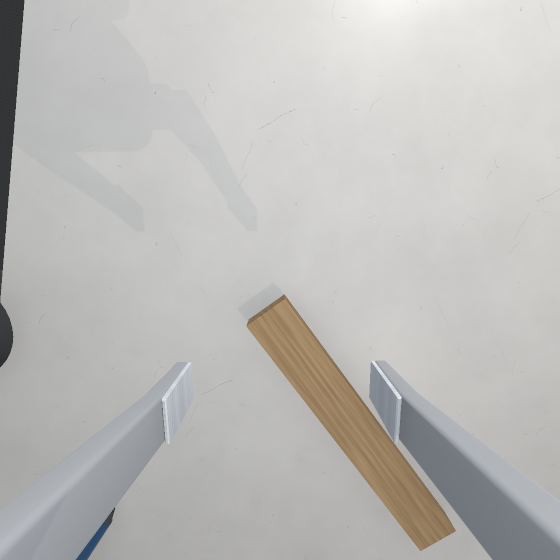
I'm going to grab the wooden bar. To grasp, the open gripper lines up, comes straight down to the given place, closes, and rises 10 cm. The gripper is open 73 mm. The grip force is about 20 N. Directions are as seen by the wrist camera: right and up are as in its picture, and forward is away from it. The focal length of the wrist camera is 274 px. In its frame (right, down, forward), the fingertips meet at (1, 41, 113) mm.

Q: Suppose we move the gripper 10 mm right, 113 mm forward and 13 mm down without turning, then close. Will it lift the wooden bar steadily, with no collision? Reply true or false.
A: false

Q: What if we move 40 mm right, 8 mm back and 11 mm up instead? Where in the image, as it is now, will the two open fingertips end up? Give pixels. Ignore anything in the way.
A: (289, 358) and (480, 356)

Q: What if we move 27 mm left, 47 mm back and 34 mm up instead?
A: (19, 310) and (320, 308)

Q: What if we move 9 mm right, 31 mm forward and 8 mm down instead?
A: (228, 373) and (366, 372)

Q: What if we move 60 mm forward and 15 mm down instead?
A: (223, 369) and (338, 368)
